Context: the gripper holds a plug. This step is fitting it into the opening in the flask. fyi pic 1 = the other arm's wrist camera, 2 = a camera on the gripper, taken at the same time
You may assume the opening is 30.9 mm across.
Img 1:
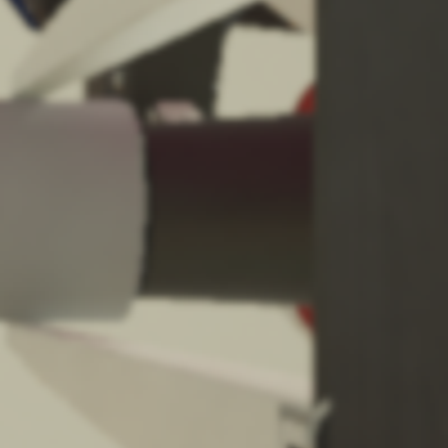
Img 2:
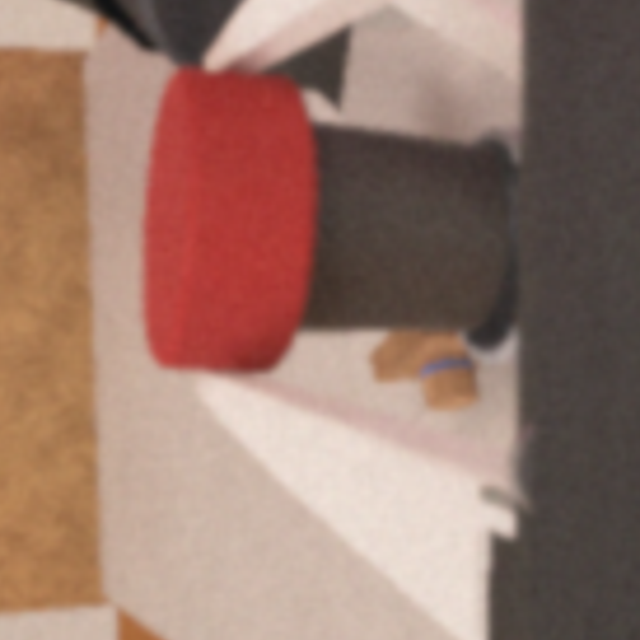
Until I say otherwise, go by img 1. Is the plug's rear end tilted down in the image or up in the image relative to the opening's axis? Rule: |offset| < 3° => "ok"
ok
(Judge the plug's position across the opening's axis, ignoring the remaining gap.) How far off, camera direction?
2.2 mm too close to the camera.
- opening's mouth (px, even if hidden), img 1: [122, 212]
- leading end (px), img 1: [134, 210]
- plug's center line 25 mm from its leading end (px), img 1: [293, 209]
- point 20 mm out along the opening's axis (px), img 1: [249, 215]
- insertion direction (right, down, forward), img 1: [-1.00, -0.02, -0.09]
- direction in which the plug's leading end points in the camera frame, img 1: [-1.00, 0.01, -0.09]
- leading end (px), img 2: [471, 236]
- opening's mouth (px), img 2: [485, 245]
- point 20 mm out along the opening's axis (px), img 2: [350, 240]
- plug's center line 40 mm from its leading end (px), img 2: [199, 219]
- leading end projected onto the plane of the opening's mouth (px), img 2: [480, 237]
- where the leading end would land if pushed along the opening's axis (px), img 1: [125, 210]
